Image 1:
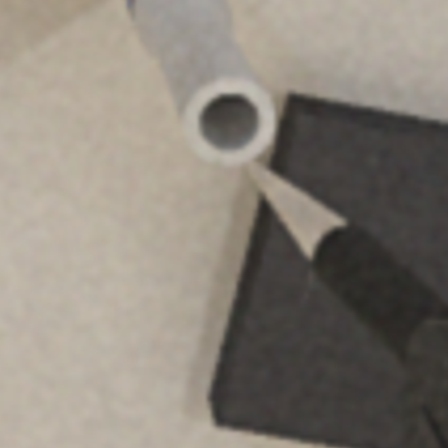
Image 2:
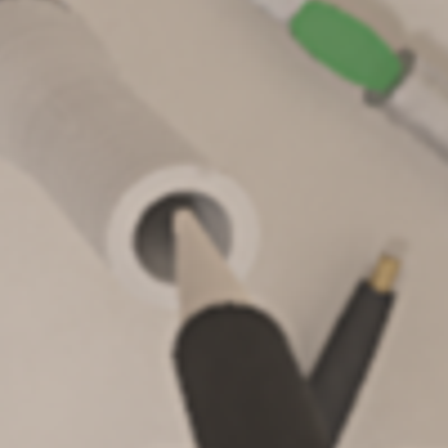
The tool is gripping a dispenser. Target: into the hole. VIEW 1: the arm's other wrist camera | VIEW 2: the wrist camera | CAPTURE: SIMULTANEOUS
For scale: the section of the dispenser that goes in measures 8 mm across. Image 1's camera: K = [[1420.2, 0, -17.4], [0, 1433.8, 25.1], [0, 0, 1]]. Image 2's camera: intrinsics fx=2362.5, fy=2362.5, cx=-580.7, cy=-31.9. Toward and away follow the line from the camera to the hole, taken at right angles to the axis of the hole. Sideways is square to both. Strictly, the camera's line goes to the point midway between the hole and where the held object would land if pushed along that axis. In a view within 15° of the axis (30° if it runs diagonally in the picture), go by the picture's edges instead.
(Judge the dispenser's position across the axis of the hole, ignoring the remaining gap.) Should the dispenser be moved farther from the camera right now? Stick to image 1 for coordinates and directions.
No
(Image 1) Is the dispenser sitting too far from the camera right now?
Yes
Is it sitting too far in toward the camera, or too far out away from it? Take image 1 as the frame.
Too far out away from it
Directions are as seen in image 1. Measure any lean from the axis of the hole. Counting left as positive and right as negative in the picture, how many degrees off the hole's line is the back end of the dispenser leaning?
-10°
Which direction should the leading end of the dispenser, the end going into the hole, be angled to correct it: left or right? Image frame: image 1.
right
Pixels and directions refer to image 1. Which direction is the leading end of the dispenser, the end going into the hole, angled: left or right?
left
